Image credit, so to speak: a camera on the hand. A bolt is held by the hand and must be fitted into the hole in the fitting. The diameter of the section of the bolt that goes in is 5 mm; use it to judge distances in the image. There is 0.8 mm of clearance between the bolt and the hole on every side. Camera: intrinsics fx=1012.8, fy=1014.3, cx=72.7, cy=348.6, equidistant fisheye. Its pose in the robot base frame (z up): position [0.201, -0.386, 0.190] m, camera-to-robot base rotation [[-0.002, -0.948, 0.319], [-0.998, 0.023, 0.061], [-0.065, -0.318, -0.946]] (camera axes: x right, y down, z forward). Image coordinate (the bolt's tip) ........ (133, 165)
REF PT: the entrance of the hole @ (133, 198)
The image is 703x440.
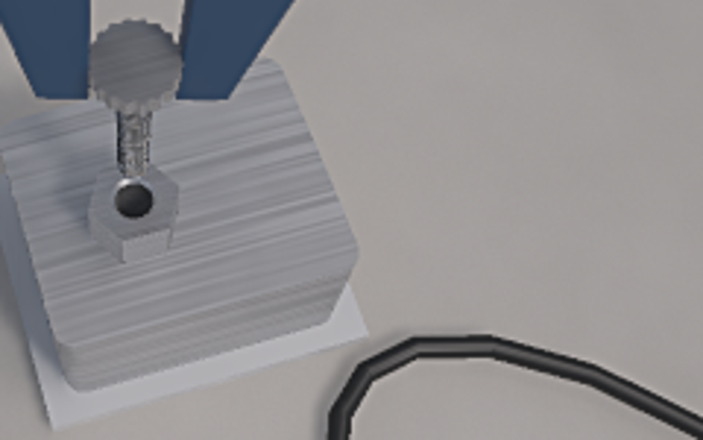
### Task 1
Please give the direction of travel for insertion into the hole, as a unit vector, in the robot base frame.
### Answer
[0.00, 0.00, -1.00]

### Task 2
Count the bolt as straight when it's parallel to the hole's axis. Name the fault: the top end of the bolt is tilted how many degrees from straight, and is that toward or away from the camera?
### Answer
8.1 degrees toward the camera

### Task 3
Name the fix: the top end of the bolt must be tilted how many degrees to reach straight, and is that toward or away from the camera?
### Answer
8.1 degrees away from the camera

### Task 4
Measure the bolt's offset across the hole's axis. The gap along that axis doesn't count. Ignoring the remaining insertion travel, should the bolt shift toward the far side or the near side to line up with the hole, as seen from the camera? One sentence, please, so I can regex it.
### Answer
It should shift toward the near side.

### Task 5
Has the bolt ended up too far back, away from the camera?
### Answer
Yes

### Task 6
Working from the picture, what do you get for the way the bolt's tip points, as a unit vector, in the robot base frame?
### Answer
[0.14, 0.01, -0.99]

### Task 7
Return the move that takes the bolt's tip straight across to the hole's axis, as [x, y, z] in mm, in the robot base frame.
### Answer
[-1.0, 0.0, 0.0]
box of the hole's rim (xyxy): [114, 181, 153, 216]
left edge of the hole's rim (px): (114, 199)
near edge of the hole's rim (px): (134, 216)
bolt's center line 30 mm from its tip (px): (134, 82)
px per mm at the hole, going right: 6.0
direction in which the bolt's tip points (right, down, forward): [0.05, 0.18, 0.98]
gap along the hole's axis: 9.8 mm
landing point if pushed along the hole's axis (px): (133, 193)
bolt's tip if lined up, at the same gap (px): (133, 170)
